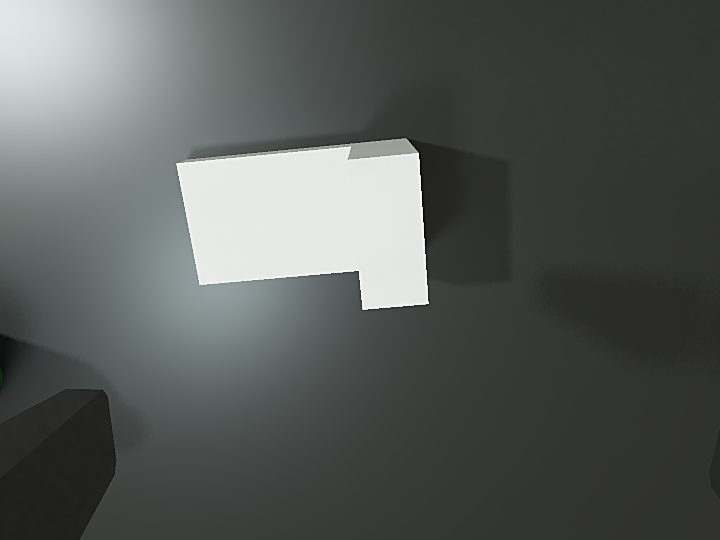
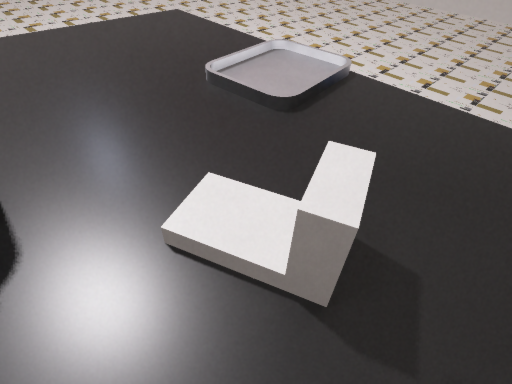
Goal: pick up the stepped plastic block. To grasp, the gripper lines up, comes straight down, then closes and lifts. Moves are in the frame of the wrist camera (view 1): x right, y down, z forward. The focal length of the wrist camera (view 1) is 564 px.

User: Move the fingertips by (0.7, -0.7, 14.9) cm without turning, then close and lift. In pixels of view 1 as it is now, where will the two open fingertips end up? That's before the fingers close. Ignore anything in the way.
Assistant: (274, 319) and (520, 324)

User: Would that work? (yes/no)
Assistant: no
